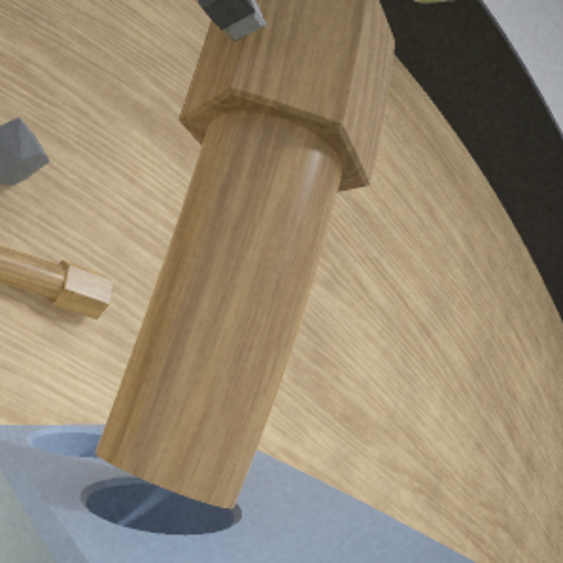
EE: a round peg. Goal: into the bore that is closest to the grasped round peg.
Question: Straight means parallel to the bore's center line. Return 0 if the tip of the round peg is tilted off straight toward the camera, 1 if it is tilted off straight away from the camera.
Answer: 0
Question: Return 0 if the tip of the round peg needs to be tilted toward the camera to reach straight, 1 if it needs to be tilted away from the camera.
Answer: 1
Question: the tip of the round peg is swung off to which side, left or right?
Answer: left
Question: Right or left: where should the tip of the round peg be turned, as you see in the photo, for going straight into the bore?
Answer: right
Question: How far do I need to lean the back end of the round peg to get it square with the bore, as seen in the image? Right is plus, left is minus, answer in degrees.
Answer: -15°
